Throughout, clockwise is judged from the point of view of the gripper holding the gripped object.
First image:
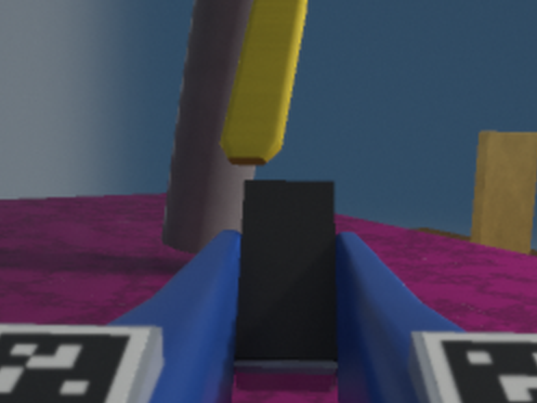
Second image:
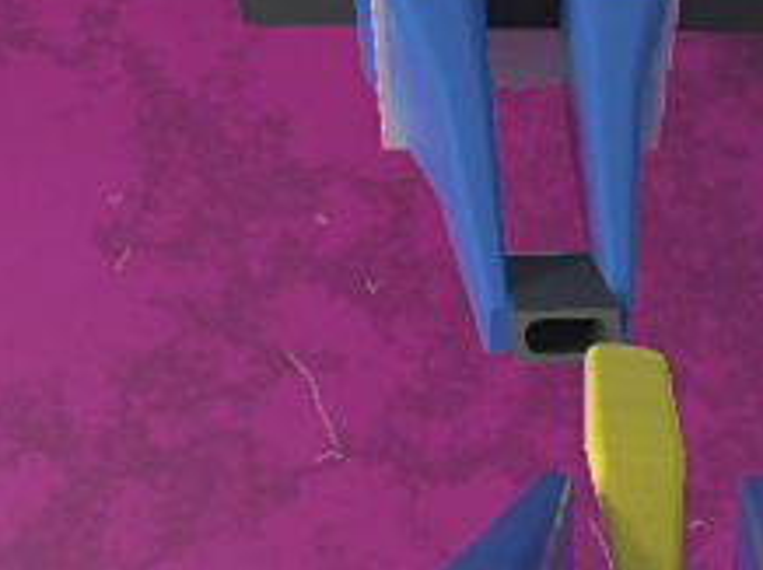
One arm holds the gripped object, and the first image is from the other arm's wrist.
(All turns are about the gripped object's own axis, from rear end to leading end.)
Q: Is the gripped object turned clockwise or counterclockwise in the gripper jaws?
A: clockwise
